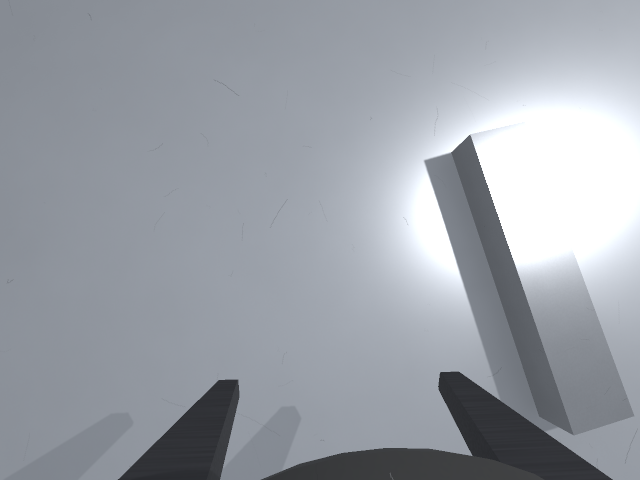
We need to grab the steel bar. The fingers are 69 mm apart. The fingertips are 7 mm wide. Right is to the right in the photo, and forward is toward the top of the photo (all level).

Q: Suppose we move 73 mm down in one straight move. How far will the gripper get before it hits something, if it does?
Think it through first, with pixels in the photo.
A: Path of the gripper's tip: [340, 383] to [326, 346]
Height above the table: 63 mm to -10 mm
After 62 mm, a finger hits the table at [263, 356].
Answer: About 62 mm
